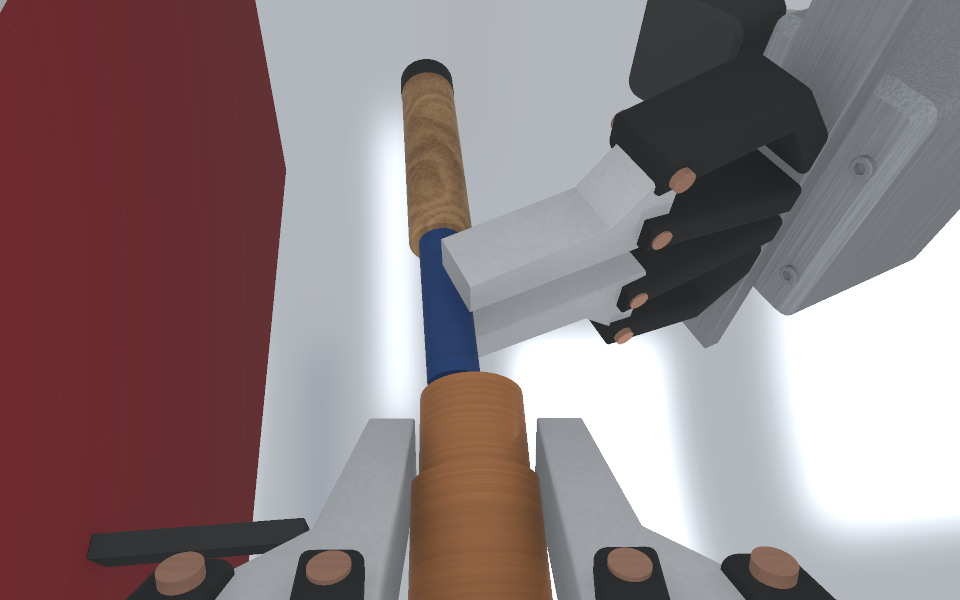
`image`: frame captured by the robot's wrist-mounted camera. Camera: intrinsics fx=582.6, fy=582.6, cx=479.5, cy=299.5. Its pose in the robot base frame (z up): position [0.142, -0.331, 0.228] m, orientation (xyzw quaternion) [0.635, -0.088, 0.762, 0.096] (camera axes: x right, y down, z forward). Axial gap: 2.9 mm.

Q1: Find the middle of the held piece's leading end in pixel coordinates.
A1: (471, 397)
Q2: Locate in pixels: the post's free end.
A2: (454, 383)
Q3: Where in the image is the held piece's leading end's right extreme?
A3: (522, 394)
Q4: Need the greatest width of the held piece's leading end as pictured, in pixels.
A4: 102 px
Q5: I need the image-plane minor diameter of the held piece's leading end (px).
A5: 49 px
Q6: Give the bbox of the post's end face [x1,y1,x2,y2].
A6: [427, 369, 481, 396]
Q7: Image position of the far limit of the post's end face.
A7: (456, 396)
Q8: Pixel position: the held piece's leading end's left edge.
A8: (420, 399)
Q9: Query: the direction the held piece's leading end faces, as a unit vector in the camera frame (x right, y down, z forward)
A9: [-0.05, -0.79, 0.61]
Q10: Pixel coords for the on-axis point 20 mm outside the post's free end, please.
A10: (464, 492)
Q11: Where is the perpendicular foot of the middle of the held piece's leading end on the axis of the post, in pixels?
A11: (455, 397)
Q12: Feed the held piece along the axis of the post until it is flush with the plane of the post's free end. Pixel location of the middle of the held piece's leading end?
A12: (470, 383)
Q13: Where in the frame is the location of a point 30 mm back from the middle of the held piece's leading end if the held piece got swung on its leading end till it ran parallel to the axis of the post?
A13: (491, 576)
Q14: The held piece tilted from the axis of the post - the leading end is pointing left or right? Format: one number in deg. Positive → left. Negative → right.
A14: -3
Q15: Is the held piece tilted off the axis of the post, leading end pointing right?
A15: Yes
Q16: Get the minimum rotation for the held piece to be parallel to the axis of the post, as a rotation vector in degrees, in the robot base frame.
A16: [-2, 3, 0]
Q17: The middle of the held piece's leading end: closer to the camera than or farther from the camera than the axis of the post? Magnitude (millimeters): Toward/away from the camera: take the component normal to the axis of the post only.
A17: 0 mm
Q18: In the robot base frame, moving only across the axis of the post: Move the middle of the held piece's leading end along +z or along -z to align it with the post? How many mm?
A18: -z, 3 mm
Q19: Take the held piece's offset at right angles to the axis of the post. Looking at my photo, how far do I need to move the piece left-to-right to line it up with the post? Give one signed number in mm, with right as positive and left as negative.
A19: -3 mm
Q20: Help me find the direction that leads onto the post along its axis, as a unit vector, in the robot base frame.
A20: [0.79, 0.61, 0.01]
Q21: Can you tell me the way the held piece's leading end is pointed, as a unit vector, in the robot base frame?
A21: [0.80, 0.60, 0.07]
